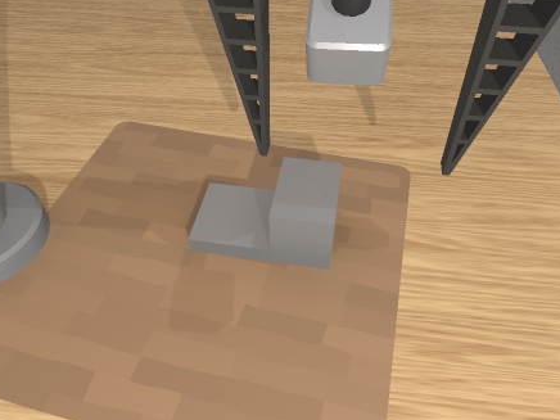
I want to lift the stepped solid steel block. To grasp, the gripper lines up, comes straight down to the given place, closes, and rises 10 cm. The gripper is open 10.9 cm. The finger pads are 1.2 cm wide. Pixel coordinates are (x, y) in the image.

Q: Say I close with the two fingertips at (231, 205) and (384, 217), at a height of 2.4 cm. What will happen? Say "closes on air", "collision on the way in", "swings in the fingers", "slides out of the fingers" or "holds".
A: holds
